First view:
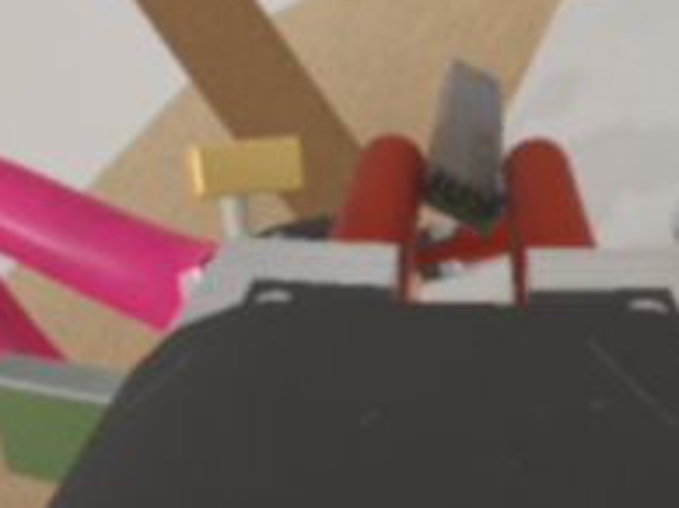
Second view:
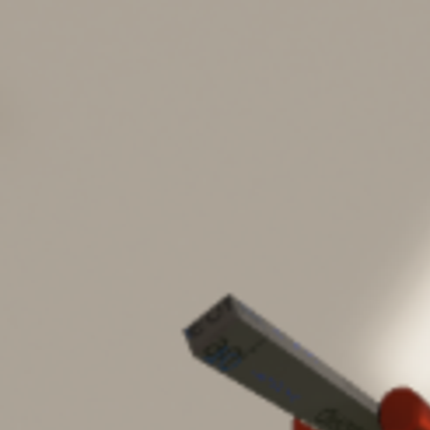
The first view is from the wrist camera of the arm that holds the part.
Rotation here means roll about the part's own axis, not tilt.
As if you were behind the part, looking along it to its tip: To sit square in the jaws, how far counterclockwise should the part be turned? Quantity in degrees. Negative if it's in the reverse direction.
28
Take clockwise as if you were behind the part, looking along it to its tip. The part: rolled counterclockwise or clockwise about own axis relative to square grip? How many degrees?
clockwise, 28°
